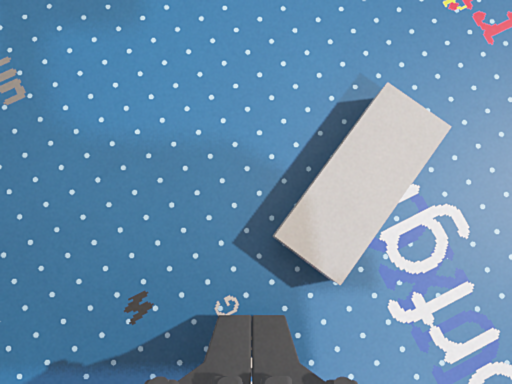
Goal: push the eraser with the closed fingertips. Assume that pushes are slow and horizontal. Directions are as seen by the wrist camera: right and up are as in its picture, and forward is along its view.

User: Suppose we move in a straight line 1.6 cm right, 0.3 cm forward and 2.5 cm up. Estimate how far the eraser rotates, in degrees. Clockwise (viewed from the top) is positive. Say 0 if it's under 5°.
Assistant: 0

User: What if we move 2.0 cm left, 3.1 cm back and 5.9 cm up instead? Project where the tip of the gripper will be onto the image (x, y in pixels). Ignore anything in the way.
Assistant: (160, 111)

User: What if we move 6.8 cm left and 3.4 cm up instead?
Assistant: (26, 218)
